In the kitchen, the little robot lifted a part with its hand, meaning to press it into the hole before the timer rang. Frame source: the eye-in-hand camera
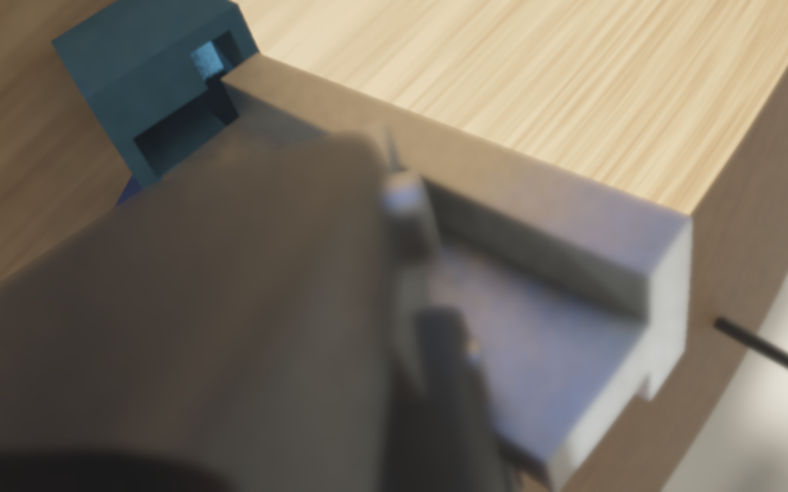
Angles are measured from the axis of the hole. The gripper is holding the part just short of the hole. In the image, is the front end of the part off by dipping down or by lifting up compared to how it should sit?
down
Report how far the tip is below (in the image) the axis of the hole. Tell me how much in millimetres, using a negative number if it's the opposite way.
0.1
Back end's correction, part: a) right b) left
b
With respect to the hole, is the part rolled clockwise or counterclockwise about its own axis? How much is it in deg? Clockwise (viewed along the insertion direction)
0°
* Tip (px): (230, 152)
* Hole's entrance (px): (201, 121)
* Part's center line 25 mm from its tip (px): (358, 231)
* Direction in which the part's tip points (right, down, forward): [-0.66, -0.23, 0.72]
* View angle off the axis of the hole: 30°
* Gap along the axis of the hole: 10.9 mm
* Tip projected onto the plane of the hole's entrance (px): (199, 122)
